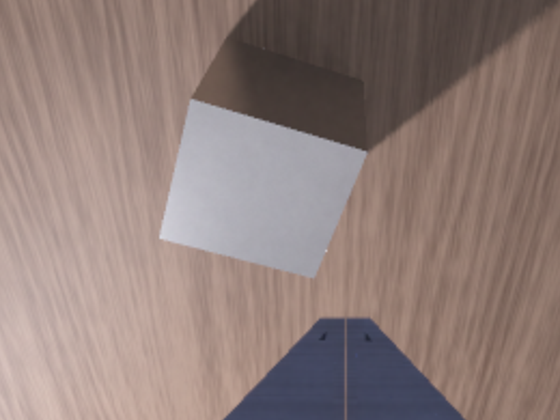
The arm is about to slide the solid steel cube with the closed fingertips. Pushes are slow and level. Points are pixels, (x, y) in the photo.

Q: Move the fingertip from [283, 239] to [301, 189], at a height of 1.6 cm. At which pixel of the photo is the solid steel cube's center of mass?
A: [268, 153]

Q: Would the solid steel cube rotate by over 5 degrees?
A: Yes.
